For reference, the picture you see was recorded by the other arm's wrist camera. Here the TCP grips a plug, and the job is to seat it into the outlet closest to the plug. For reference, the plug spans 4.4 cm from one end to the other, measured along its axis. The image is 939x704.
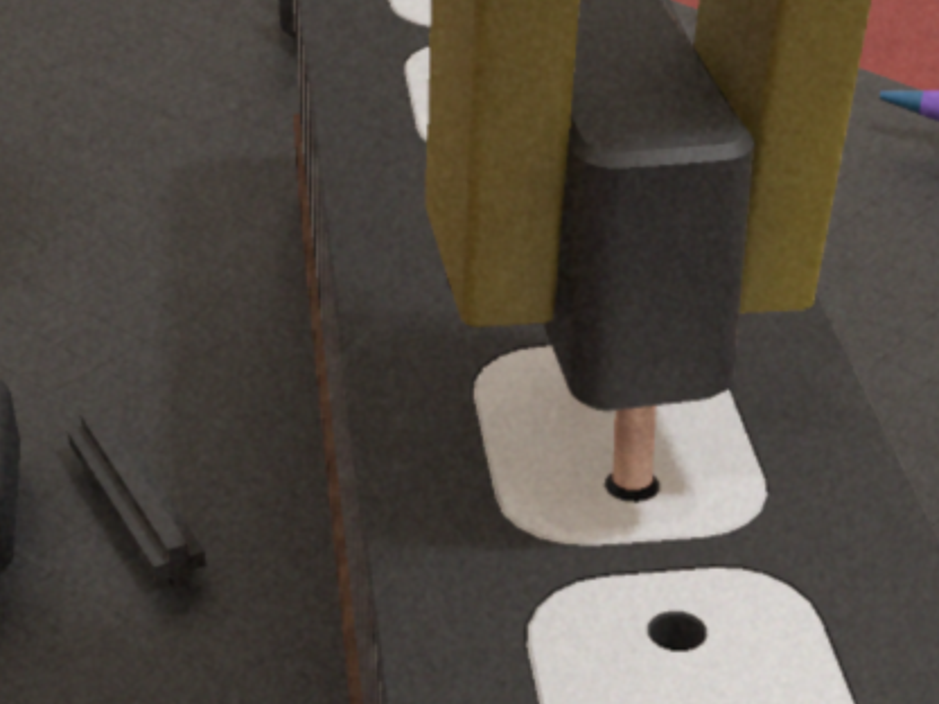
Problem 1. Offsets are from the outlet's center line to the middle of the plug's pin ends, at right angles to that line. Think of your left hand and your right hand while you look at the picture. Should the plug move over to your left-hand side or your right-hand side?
It should move over to the right-hand side.
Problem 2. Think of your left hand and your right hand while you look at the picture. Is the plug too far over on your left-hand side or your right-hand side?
It's too far over on the left-hand side.
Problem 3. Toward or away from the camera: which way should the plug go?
Away from the camera
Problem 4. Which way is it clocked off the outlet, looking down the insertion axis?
Counterclockwise
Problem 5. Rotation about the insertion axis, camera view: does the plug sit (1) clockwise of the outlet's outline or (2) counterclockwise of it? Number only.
2
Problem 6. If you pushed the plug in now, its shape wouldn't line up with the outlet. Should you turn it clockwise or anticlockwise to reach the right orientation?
Turn it clockwise.
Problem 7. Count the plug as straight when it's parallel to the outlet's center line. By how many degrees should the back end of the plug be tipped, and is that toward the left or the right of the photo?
1.6°, toward the right.
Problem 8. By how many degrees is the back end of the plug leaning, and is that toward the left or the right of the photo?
1.6°, toward the left.
